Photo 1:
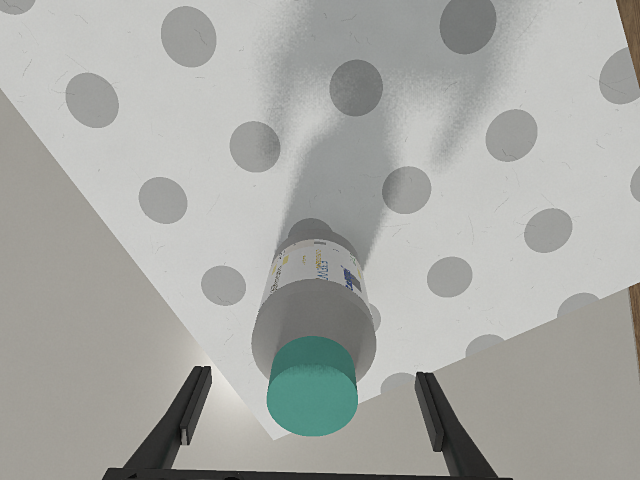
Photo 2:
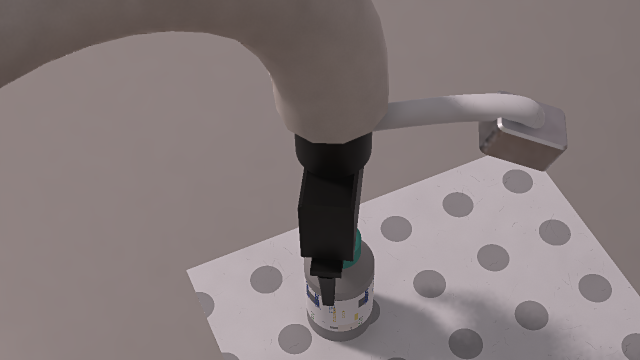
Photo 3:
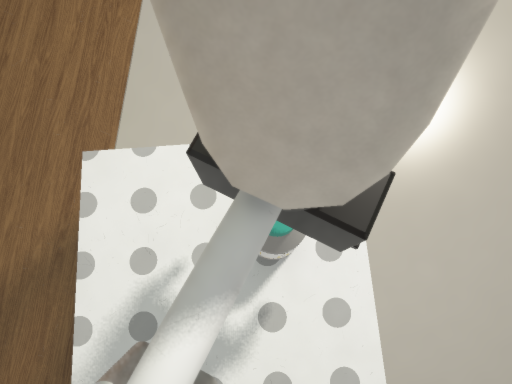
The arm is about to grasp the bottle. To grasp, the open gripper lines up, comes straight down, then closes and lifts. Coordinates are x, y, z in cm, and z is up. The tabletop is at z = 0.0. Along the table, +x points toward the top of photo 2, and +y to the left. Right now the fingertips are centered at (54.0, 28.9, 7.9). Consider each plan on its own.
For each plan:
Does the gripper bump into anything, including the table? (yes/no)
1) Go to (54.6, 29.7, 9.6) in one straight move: no
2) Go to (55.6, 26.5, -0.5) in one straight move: yes
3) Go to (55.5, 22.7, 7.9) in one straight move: no
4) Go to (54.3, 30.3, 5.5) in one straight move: no
